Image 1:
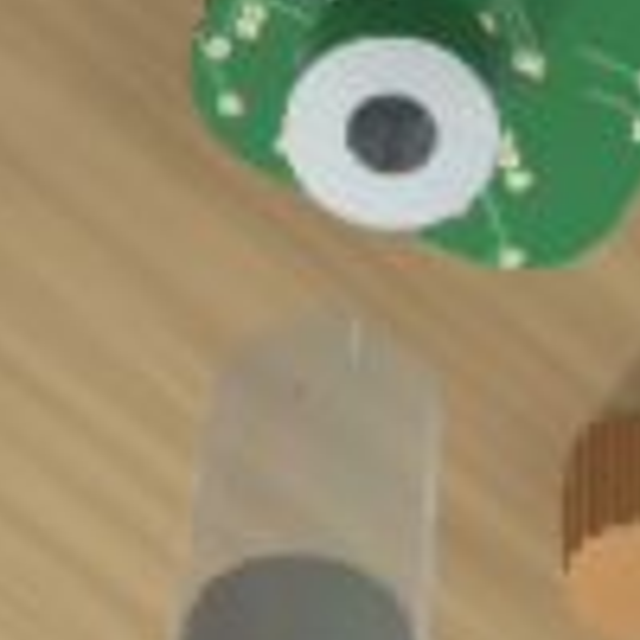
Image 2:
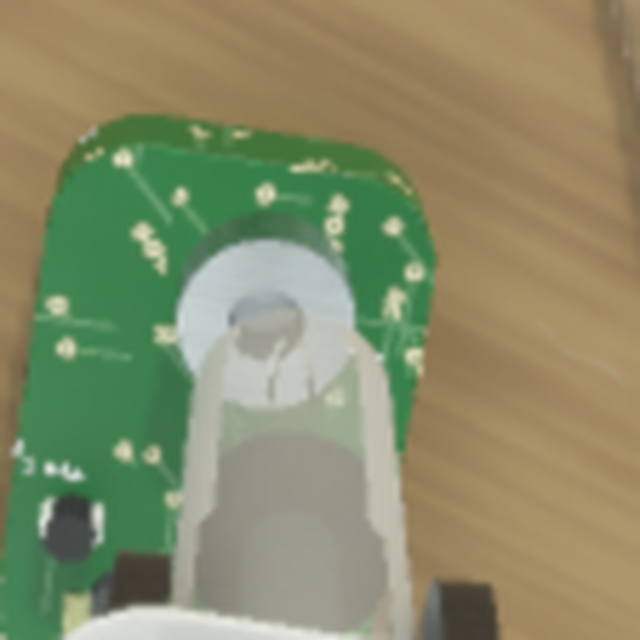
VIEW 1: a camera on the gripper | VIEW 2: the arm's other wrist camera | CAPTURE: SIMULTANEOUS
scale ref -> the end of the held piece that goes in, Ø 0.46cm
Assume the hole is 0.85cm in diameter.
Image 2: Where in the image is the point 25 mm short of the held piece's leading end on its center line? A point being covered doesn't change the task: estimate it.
(291, 446)
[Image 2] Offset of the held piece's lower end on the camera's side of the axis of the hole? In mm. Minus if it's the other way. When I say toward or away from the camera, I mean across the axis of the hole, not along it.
5.0
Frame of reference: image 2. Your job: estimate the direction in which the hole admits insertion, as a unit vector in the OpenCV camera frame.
[-0.06, -0.32, 0.95]
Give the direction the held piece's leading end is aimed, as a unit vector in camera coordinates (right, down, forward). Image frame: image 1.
[0.05, -0.61, 0.79]
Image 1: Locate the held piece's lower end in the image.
(332, 324)
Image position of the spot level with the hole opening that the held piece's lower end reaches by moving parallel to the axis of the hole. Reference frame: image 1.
(355, 177)
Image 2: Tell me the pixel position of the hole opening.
(266, 325)
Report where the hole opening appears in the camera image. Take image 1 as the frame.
(391, 134)
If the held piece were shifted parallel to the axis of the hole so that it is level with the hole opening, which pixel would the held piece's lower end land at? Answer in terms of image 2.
(284, 280)
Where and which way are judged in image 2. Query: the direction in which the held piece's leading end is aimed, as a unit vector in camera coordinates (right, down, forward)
[-0.03, -0.32, 0.95]
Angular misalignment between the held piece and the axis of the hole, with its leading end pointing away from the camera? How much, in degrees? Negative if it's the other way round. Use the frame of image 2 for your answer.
-0.1
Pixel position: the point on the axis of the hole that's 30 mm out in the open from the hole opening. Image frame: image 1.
(366, 310)
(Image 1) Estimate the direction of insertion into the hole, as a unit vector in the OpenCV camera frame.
[0.08, -0.60, 0.79]
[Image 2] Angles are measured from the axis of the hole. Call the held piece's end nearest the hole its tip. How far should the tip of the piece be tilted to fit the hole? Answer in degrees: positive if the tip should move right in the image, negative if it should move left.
-1.7°
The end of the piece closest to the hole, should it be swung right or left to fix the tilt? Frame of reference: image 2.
It should be swung left.
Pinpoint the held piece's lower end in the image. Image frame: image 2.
(291, 355)
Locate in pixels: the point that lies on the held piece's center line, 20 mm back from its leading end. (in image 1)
(318, 461)
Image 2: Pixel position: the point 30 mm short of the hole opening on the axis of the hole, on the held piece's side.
(272, 420)
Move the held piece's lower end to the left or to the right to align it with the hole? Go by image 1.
right
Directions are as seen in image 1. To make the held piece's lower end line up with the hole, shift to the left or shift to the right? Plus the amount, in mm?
2.6 mm right
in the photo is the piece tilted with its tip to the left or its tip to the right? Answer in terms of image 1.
left
